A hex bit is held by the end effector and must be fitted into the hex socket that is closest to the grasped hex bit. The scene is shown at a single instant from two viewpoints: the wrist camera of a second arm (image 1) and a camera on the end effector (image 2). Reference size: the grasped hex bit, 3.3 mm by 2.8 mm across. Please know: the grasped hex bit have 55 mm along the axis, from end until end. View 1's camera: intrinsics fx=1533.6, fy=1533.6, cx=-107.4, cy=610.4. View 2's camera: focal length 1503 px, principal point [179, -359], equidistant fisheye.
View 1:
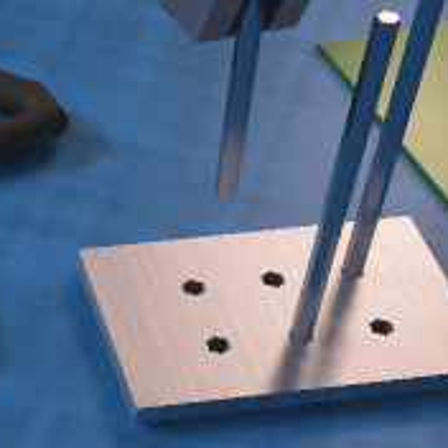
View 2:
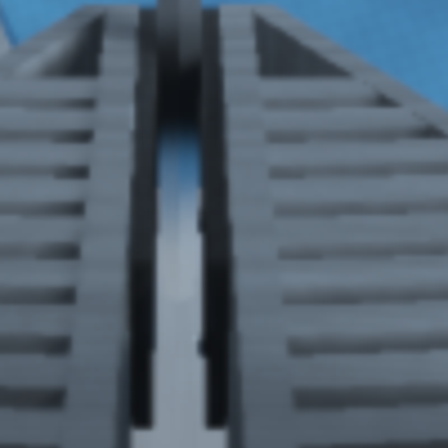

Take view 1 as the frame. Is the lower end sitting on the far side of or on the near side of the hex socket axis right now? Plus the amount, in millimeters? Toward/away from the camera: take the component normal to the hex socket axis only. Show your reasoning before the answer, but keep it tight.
View 1: lower end at [225, 192], hex socket at [193, 287]
View 2: lower end at [179, 286], hex socket at [213, 343]
Let g be the gap along the axis, d the offset away from view 1's camera, and s the offset to the right in view 1
s ≈ 1.9 mm
In view 1 it looks 13.9 mm out along the axis: 0.78 g + 0.63 d = 13.9
In view 2 it looks 5.8 mm out along the axis: 0.24 g - 0.75 d + 0.61 s = 5.8
Solving: g = 18.1 mm, d = -0.4 mm
Answer: 0.4 mm to the near side
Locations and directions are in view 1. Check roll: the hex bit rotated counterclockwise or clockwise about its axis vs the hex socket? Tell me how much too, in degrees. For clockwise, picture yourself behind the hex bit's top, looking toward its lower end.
Unclear from this view: probably between 11 degrees clockwise and 22 degrees counterclockwise. I'd look again from closer, or from another side.
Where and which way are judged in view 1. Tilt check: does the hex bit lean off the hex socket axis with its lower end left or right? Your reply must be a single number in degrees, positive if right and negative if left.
3
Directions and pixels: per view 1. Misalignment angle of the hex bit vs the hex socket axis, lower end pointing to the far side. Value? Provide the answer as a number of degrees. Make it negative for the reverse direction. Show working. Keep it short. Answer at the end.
If it were straight, the hex bit would be seen about 55° from end-on
It's seen about 46° from end-on
Its top leans 55 - 46 = 9° to the near side, so its lower end points to the far side
Answer: 9
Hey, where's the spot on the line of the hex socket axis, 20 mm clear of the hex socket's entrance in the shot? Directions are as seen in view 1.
[215, 177]
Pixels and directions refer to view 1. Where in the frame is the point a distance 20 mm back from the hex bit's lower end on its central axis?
[242, 79]
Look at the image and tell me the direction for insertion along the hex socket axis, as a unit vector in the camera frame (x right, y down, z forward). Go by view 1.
[0.00, 0.62, 0.78]
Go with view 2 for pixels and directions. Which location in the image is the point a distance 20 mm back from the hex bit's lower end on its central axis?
[179, 186]
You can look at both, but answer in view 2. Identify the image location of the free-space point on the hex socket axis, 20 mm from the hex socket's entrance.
[195, 291]
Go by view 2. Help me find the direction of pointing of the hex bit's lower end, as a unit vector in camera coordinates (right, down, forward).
[0.00, 0.73, 0.68]
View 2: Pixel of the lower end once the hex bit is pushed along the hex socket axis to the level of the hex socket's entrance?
[197, 334]
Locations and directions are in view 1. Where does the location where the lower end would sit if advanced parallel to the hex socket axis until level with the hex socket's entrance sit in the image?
[205, 291]
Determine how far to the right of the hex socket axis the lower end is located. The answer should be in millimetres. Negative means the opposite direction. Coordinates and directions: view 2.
-1.6
